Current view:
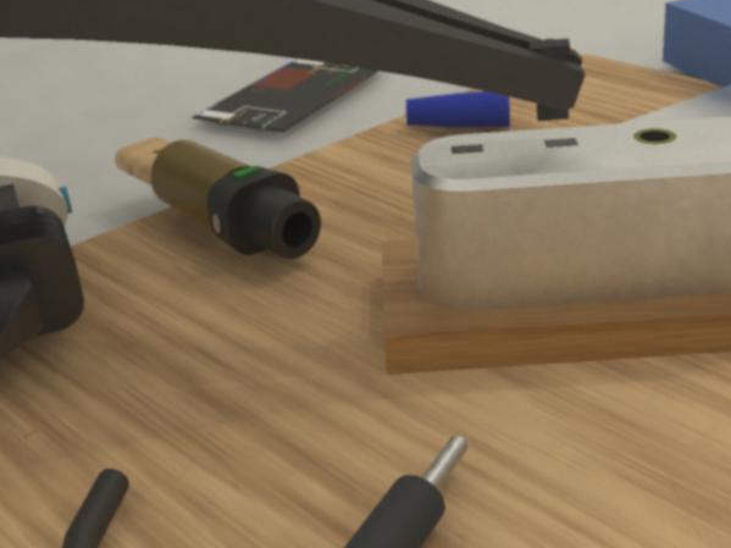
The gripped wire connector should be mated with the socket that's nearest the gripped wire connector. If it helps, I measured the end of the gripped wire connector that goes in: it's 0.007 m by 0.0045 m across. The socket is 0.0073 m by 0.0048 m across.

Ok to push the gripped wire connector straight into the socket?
Not yet. Tilt the gripped wire connector's top 2.6 degrees right, pivoting on its bottom. Roll it 5.6 degrees counterclockwise, as seen from its top. Move the gripped wire connector 1.8 mm right. Then push it straight in.
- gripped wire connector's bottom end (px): [552, 117]
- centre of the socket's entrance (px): [561, 142]
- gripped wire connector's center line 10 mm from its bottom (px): [550, 73]
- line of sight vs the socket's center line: 68.0 degrees
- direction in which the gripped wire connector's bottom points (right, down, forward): [0.11, 0.86, 0.51]
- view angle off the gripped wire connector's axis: 68.6 degrees
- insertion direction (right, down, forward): [0.06, 0.86, 0.50]
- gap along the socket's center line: 6.1 mm
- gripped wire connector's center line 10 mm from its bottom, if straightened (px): [553, 73]
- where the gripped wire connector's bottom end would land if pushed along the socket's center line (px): [552, 143]
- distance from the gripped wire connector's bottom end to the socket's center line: 1.9 mm
